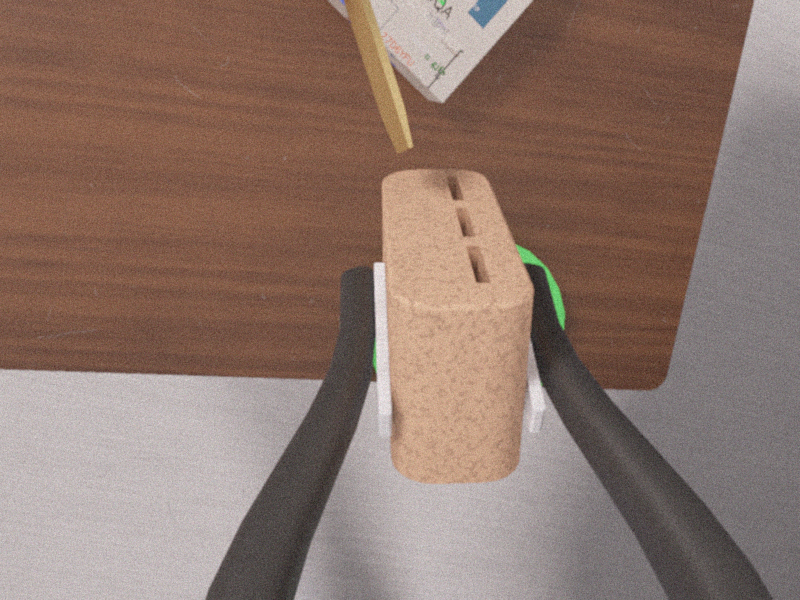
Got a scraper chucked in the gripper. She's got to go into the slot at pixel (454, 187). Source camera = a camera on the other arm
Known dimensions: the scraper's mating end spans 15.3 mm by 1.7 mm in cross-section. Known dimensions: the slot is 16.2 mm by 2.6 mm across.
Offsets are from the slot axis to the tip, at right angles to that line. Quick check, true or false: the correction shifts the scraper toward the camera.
False
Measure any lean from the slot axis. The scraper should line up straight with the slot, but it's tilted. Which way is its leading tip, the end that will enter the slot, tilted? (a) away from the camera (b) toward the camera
b
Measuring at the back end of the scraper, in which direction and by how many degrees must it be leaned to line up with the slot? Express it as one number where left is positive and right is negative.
-19°
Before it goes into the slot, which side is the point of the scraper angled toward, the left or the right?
It's angled toward the right.
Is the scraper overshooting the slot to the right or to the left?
left
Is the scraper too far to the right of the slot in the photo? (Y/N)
N
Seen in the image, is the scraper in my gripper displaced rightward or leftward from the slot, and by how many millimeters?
Leftward, 11 mm
